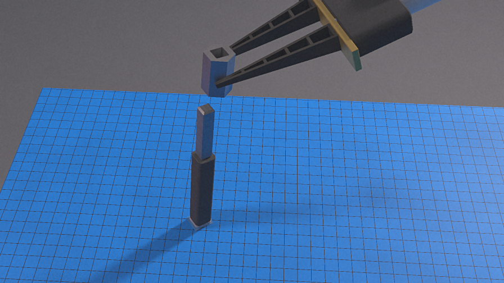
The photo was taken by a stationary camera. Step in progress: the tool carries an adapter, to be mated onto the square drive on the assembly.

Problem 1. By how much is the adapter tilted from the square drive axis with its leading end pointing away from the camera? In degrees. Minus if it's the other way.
-1

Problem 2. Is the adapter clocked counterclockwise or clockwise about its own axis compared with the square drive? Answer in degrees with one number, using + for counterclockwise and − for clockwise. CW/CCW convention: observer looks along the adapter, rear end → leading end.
-2

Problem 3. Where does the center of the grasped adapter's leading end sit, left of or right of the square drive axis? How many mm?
Right, 9 mm

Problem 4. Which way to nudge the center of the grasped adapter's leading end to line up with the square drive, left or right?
Left

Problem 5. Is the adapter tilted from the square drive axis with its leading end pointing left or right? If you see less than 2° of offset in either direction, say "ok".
ok

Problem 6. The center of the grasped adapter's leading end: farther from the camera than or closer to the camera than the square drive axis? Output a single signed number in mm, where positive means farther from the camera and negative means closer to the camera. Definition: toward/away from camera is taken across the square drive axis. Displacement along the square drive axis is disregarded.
+8

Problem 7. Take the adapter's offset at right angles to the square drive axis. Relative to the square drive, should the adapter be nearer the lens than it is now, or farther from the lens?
Nearer
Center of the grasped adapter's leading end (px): (216, 88)
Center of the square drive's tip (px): (206, 107)
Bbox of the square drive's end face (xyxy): [198, 102, 213, 112]
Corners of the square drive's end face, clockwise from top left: (198, 106), (208, 102), (213, 109), (204, 112)
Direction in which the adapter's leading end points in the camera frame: [-0.10, 0.71, 0.70]
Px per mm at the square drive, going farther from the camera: 0.7
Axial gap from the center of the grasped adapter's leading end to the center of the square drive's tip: 17 mm
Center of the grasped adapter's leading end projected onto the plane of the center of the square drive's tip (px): (215, 102)
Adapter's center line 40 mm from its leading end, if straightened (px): (218, 54)
